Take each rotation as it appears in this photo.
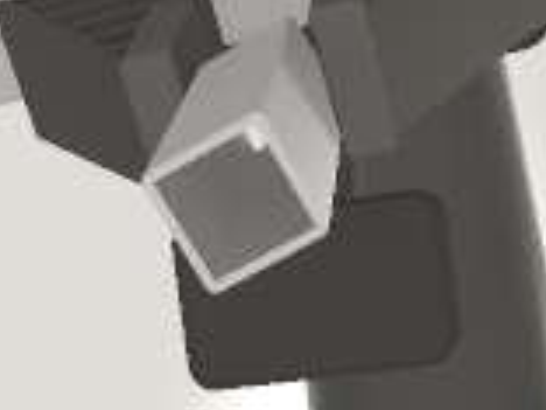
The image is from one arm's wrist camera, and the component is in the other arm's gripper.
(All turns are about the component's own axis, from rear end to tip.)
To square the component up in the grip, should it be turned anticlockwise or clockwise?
clockwise
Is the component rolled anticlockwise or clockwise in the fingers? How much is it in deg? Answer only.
anticlockwise, 15°
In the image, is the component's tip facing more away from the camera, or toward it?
toward
